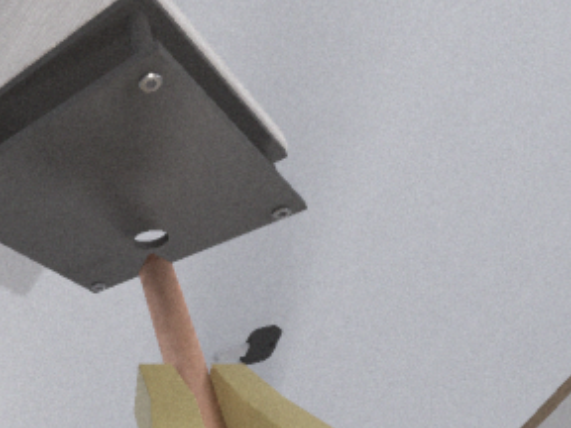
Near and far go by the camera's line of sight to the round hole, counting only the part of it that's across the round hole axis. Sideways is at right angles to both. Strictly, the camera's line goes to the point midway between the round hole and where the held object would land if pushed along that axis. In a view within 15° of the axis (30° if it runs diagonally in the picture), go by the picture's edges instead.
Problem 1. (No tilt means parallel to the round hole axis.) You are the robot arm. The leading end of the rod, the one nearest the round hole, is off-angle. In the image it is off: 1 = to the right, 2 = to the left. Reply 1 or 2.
2

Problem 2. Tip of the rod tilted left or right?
Left

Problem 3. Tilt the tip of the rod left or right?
Right

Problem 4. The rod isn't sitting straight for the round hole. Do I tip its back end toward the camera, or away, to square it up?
Away
